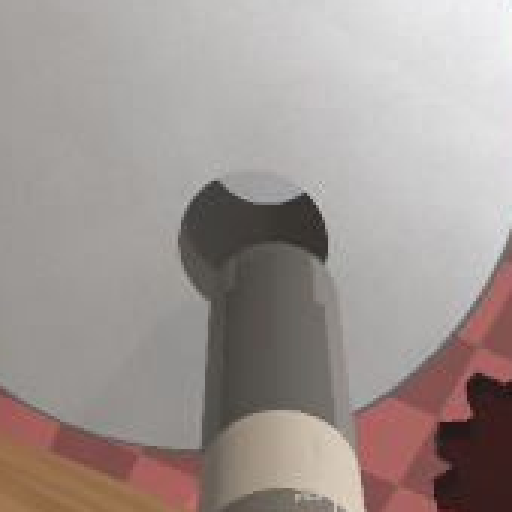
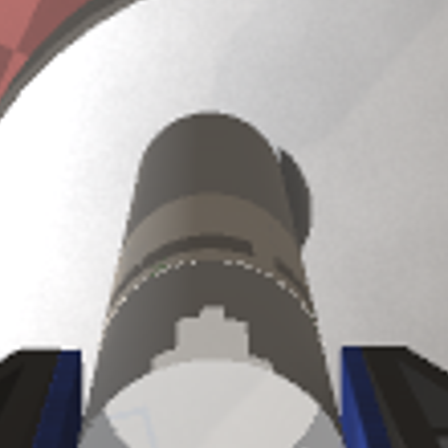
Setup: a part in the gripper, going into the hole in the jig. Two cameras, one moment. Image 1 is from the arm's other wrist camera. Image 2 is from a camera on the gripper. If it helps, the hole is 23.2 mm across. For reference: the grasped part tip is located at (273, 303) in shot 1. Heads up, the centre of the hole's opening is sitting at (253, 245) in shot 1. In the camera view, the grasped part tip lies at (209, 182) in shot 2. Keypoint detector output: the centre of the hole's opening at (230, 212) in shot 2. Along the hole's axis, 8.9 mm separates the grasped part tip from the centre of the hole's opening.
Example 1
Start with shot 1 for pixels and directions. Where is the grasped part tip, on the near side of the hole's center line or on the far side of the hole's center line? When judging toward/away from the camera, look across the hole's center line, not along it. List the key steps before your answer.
Tip at (273, 303), hole at (253, 245)
Gap along the axis ≈ 8.9 mm
Pushed straight in, it lands at (275, 281)
Its miss has a component of 32.8 px to the far side
Scale that way ≈ 6.26 px/mm
Offset = 32.8 / 6.26 = 5.2 mm
=> Far side
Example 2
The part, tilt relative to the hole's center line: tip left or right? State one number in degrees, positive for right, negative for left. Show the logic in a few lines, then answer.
Tip at (273, 303)
50 mm back along its center line: (278, 449)
If it were straight, that would be at (260, 456)
The difference has a component of 17.5 px right
At about 7.97 px/mm, that's 17.5 / 7.97 = 2.2 mm
Its tail end leans asin(2.2 / 50) = 3° that way, so its tip points left
=> -3
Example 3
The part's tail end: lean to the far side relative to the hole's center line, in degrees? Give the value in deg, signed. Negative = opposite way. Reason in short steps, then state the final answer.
If it were straight, the part would be seen about 22° from end-on
It's seen about 21° from end-on
Its tail end leans 22 - 21 = 1° to the near side, so its tip points to the far side
=> -1
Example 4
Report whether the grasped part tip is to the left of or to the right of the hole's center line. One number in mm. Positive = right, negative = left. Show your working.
Tip at (273, 303), hole at (253, 245)
Gap along the axis ≈ 8.9 mm
Pushed straight in, it lands at (275, 281)
Its miss has a component of 26.4 px right
Scale that way ≈ 6.44 px/mm
Offset = 26.4 / 6.44 = 4.1 mm
=> 4.1
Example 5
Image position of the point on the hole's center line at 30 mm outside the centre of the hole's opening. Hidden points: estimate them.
(243, 322)
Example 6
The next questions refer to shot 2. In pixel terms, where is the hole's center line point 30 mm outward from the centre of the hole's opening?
(244, 254)
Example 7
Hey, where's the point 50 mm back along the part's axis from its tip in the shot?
(210, 266)
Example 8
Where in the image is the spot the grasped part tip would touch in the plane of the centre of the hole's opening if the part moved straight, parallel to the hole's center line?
(206, 172)
